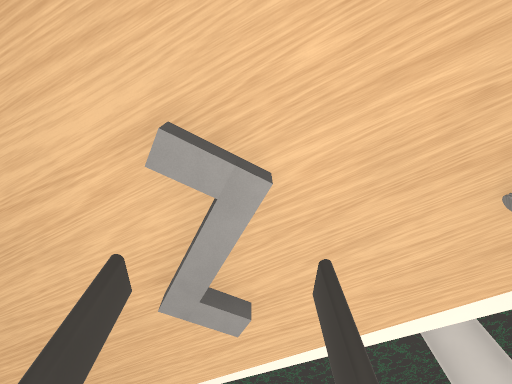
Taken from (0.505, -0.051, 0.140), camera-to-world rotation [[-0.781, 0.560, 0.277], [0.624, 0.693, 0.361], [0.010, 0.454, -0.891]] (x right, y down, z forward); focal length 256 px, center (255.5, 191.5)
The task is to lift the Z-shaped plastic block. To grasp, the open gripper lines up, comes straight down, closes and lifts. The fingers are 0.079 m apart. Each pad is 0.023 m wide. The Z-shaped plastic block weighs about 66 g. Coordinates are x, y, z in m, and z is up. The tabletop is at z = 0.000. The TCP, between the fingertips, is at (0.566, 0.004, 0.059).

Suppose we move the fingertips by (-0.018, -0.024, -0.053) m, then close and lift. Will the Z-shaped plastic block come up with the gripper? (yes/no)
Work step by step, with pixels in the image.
Open fingertips: (157, 162) and (298, 167)
Their height above the table: 0.006 m
Way in: a finger hits the Z-shaped plastic block at (144, 166).
Answer: no
